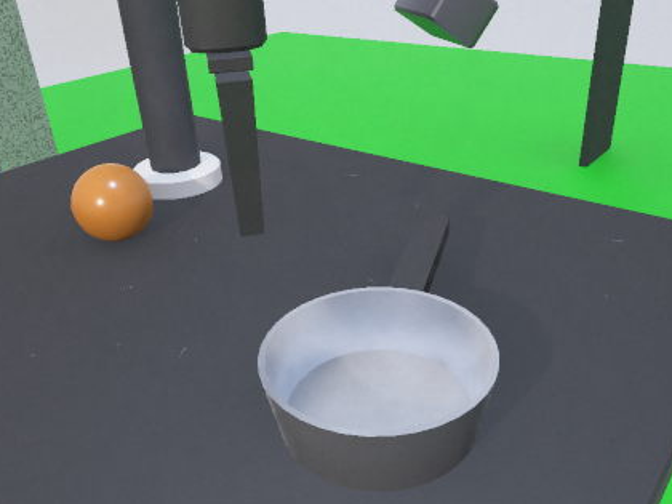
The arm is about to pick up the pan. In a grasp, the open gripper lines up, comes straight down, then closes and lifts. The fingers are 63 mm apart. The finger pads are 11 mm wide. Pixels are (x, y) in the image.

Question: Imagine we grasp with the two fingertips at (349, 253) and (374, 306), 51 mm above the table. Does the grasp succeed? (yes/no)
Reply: no
